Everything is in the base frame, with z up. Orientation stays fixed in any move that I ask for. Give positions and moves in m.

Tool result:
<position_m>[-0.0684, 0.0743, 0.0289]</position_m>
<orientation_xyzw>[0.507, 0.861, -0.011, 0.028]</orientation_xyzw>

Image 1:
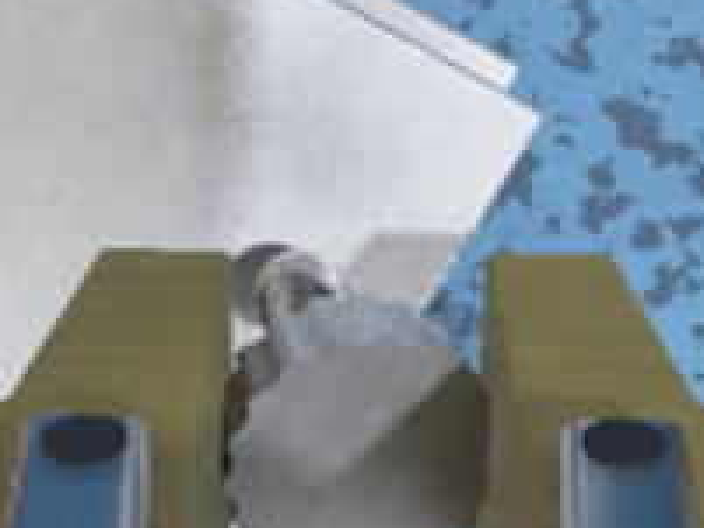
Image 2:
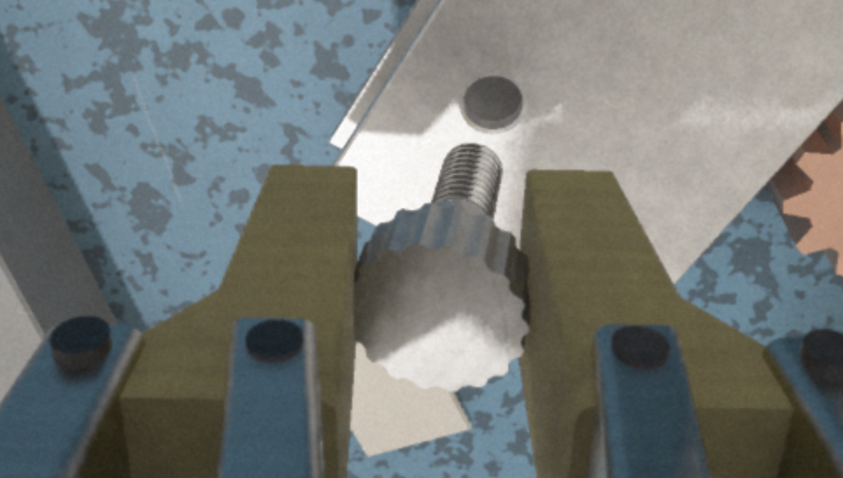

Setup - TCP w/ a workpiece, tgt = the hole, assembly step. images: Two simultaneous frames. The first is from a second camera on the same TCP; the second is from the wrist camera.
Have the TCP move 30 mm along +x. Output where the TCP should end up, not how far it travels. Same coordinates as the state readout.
[-0.0384, 0.0743, 0.0289]
